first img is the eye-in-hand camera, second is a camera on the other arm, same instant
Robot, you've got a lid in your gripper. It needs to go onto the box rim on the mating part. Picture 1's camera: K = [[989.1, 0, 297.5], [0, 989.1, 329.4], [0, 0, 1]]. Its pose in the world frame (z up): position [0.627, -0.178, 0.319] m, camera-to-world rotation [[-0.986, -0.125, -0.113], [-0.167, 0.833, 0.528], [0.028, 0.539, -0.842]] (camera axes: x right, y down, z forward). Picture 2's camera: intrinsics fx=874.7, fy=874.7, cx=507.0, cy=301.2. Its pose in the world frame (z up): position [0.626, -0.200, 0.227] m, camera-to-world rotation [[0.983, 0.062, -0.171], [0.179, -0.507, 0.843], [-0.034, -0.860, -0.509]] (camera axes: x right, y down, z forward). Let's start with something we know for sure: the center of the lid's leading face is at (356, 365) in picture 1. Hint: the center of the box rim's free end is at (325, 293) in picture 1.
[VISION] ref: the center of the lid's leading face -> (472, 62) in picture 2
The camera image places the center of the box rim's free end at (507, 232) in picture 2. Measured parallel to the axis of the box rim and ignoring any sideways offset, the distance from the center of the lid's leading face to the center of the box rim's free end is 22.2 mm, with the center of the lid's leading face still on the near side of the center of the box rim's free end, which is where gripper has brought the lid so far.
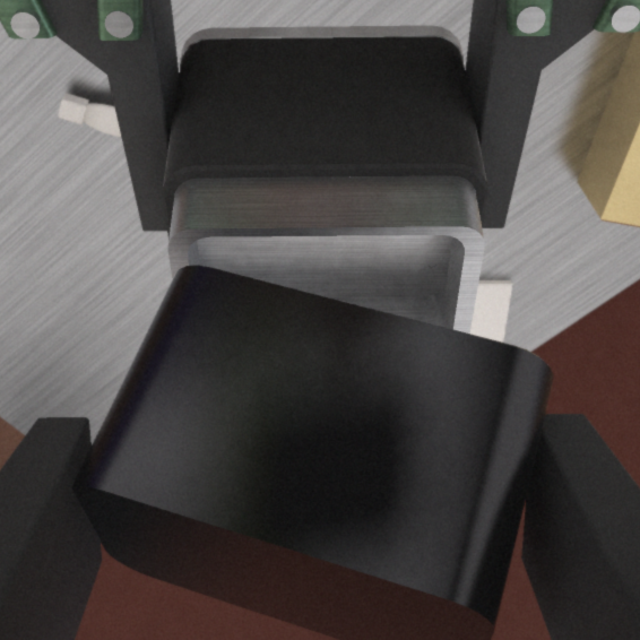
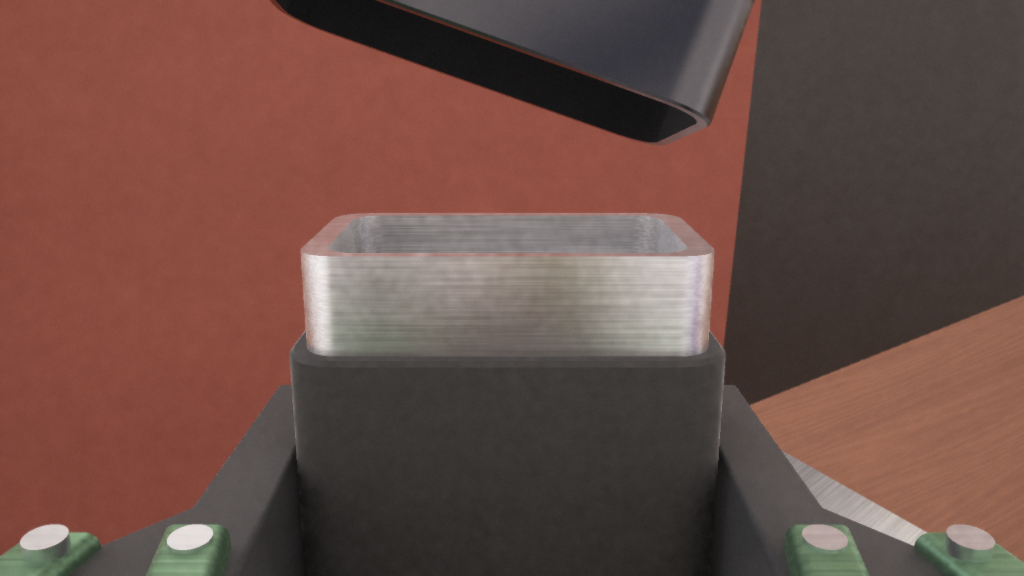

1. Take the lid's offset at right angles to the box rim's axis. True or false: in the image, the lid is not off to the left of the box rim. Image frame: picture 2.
False
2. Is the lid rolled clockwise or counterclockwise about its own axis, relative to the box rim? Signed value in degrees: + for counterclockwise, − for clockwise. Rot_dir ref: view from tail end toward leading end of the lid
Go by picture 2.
0
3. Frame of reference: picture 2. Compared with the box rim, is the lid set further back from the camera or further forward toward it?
Further forward
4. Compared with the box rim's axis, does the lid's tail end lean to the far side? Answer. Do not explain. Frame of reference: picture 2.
Yes
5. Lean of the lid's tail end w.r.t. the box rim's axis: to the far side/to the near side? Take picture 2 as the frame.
Far side
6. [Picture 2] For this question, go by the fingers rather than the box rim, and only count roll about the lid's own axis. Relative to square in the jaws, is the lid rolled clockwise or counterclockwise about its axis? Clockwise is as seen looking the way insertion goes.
Counterclockwise
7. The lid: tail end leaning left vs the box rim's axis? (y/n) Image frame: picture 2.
No
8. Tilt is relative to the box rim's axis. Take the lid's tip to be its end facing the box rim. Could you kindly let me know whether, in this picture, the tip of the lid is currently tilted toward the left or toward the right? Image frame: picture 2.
The tip is tilted toward the left.
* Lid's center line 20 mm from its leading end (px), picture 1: (314, 485)
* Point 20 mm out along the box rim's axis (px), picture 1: (327, 385)
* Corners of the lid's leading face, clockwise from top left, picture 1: (168, 254), (562, 356), (523, 464), (200, 372)
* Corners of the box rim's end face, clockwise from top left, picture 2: (292, 256), (339, 213), (675, 213), (722, 256)
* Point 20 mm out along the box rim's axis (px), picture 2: (507, 79)
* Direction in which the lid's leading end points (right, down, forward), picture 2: [-0.32, 0.94, 0.07]
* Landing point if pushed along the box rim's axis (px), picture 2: (474, 243)
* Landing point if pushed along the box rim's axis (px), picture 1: (351, 261)
